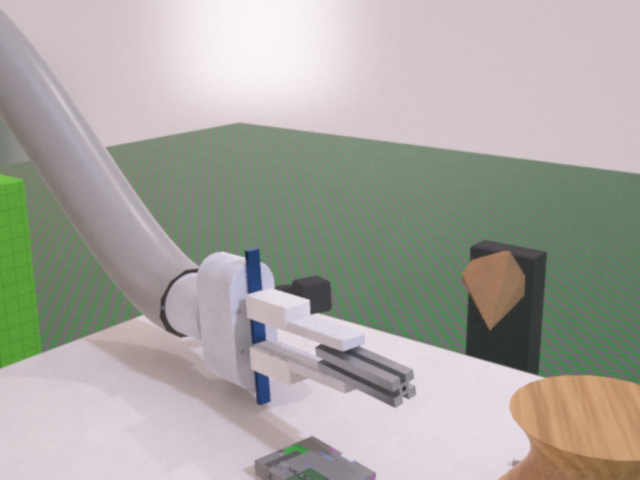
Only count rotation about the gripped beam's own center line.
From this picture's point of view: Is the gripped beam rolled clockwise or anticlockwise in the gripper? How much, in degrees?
anticlockwise, 10 deg

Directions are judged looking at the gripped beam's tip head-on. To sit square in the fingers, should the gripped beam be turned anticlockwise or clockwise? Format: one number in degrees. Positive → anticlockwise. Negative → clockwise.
-10

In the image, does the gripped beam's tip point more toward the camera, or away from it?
toward

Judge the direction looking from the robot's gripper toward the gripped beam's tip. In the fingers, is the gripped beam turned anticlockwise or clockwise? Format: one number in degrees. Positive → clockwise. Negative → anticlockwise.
10
